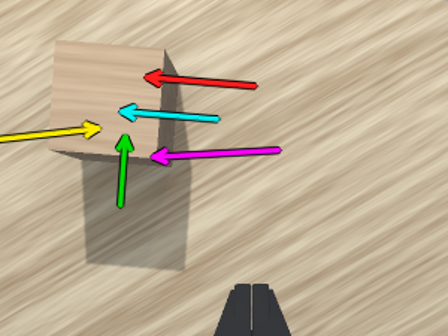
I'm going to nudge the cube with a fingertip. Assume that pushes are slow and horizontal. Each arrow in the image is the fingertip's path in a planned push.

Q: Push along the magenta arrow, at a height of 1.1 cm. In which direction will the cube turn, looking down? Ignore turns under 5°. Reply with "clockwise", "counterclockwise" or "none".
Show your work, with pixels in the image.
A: The push goes from (278, 150) to (154, 157).
In the image, it goes mostly left.
The center of mass is at (119, 109). Projected to the push's height, it's at (124, 113).
The push's line passes below the center of mass.
Pushing left, below the center of mass, turns it clockwise.
Answer: clockwise
